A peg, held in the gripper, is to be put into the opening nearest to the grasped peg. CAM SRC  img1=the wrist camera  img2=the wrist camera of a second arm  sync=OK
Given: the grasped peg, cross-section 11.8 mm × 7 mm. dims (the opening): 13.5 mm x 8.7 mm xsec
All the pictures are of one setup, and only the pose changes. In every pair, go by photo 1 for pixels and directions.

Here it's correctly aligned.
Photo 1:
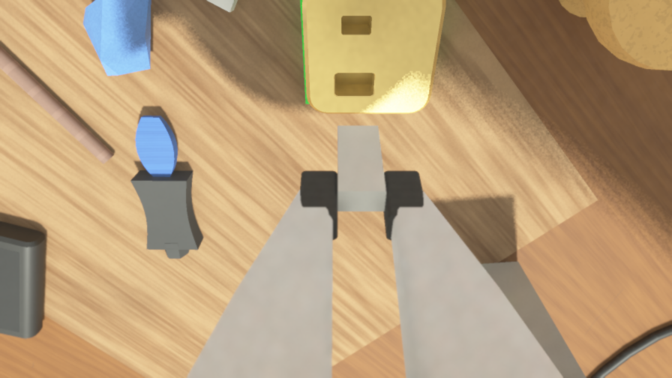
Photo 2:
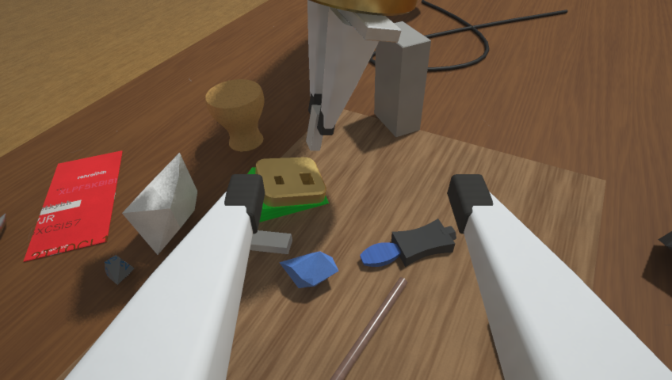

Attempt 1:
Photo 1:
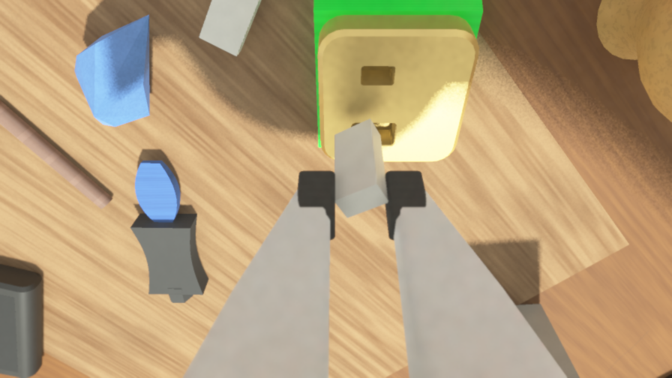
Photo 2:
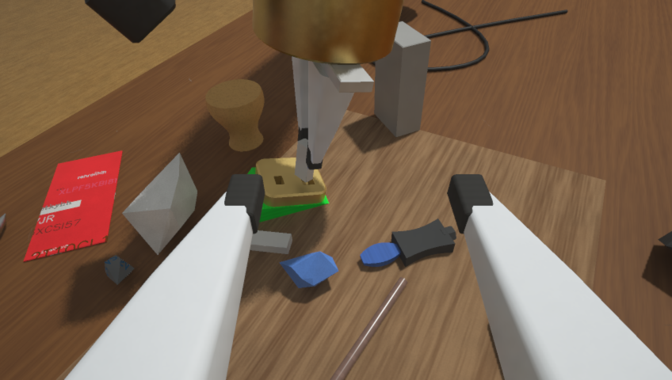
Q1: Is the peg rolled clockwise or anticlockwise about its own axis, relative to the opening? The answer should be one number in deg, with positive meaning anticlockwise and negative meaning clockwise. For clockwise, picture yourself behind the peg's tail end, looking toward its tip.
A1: +29

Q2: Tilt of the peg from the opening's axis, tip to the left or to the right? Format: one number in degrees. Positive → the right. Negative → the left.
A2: -1

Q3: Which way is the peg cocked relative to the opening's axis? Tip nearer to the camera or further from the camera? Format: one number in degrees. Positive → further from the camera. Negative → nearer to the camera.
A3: +2
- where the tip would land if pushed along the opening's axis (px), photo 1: [356, 122]
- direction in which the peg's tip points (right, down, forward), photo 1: [0.00, -0.68, 0.74]
